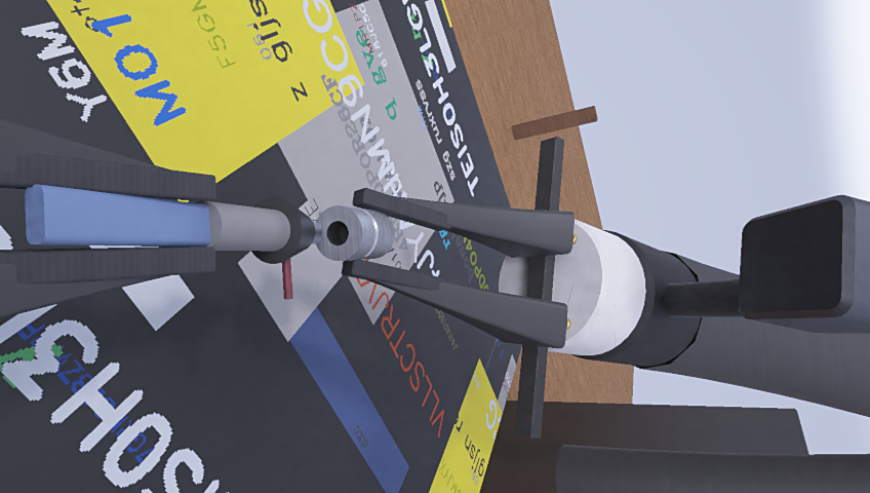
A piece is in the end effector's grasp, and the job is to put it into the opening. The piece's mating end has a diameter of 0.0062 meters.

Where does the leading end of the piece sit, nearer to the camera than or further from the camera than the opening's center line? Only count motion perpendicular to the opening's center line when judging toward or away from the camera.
Further
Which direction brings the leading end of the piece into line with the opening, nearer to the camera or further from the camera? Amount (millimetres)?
6.1 mm nearer
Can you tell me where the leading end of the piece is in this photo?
[313, 233]
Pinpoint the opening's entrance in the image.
[337, 233]
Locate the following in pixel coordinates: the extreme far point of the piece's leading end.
[304, 232]
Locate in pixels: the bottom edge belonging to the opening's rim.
[337, 245]
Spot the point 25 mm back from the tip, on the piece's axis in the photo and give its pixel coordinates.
[254, 229]
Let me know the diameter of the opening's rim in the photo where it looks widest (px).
25
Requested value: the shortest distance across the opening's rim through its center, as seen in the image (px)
22
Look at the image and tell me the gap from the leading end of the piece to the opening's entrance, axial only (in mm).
2.7
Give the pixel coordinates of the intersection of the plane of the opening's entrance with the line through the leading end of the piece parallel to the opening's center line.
[319, 233]
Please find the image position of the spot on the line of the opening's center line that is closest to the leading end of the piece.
[332, 233]
